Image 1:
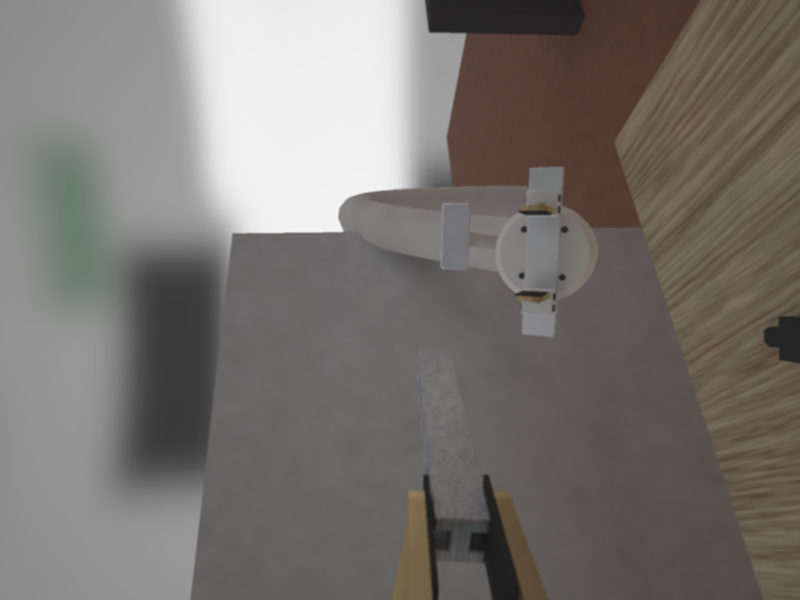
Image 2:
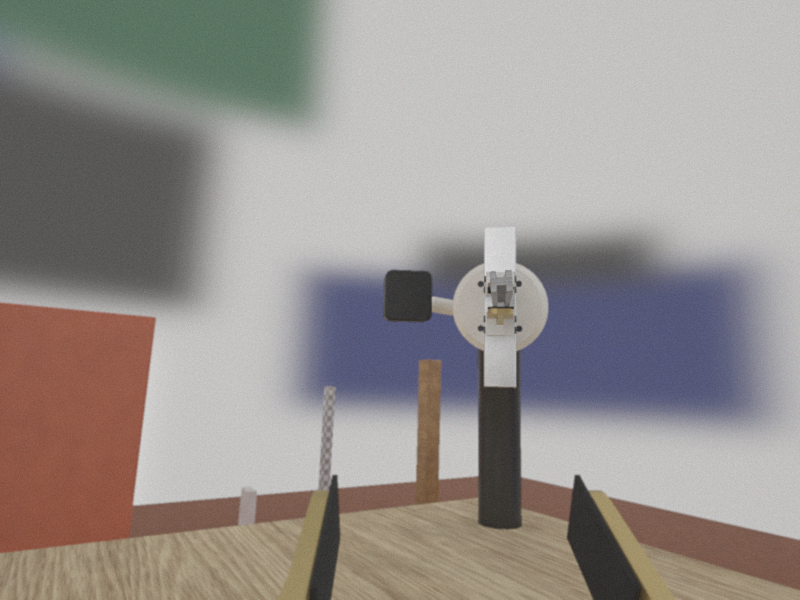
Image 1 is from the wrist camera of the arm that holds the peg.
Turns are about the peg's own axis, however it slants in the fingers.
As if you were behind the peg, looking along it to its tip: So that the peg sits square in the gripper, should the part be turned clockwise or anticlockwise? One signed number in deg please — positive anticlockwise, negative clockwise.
4
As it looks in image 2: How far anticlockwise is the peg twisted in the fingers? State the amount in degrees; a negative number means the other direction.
4
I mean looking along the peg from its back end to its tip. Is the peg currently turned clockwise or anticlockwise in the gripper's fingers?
Clockwise
